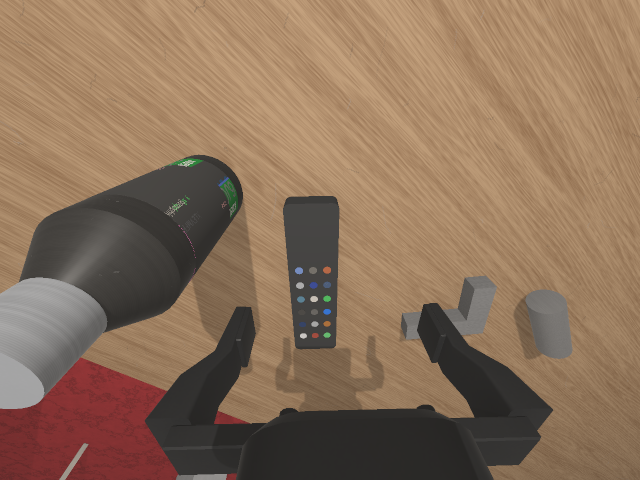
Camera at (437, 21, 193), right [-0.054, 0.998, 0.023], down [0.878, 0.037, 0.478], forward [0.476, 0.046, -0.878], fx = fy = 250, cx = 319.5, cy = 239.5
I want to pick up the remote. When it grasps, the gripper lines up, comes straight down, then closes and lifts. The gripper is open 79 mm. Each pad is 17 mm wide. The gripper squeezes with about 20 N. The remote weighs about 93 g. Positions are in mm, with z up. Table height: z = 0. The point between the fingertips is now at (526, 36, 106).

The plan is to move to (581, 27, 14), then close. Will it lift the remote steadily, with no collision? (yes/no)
yes

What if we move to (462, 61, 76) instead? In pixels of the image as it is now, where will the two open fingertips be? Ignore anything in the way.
(313, 170) and (481, 169)

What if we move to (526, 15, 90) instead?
(220, 295) and (369, 293)
